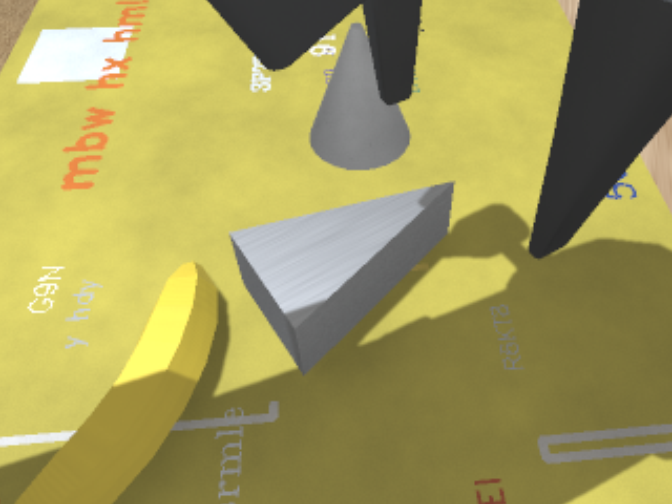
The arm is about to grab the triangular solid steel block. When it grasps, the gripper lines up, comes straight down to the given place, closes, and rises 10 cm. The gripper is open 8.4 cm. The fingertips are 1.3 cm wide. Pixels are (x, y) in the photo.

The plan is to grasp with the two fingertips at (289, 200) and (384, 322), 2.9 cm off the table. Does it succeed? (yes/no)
yes
